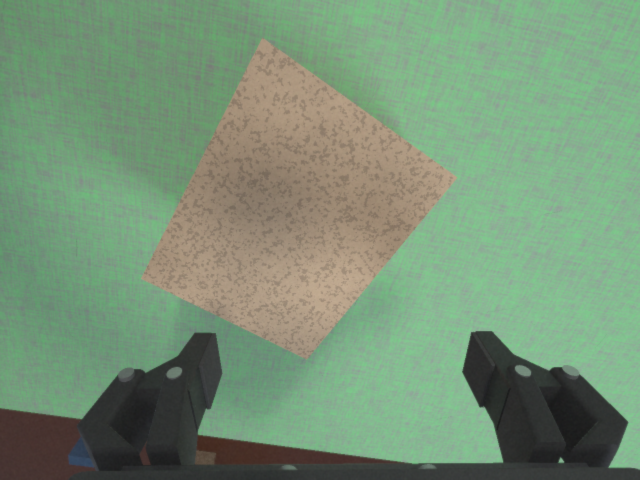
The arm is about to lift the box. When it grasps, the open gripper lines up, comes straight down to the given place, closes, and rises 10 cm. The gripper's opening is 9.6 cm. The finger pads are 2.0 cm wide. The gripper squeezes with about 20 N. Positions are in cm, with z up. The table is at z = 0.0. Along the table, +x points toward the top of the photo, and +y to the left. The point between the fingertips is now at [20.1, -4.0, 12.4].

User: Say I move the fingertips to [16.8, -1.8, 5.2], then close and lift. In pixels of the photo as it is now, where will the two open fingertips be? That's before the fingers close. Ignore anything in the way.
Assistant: [221, 312] and [376, 311]

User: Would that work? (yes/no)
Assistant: no

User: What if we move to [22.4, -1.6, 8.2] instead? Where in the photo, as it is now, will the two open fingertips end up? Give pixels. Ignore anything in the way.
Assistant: [186, 252] and [390, 251]

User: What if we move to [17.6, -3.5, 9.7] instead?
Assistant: [230, 355] and [426, 353]

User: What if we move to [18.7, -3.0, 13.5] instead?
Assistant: [190, 403] and [445, 401]

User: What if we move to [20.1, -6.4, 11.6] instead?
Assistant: [285, 339] and [519, 338]
